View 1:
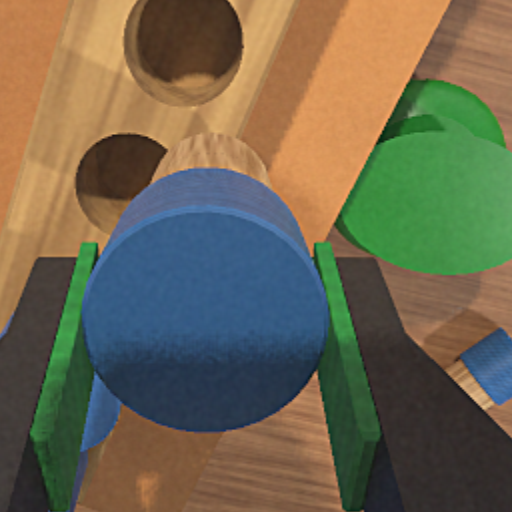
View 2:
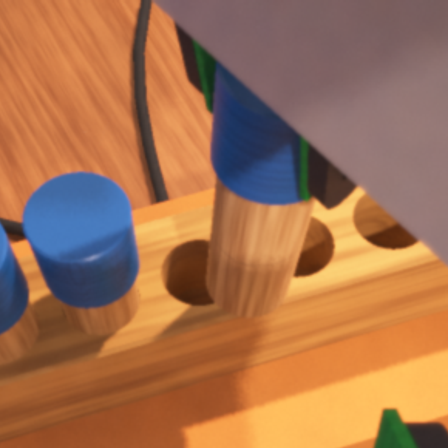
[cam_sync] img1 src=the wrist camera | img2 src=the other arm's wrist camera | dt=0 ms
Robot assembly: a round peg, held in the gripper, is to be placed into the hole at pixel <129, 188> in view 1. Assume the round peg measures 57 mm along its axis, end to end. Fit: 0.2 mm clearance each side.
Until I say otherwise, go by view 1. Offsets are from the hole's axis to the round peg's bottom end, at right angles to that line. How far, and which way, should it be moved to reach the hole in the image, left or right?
14.6 mm left
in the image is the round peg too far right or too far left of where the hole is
too far right
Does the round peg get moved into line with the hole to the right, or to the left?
left
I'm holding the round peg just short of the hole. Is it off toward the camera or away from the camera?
It's off toward the camera.
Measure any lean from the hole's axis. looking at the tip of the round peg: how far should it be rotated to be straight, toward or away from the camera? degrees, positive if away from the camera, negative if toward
-3.8°
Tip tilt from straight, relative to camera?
3.8° away from the camera.
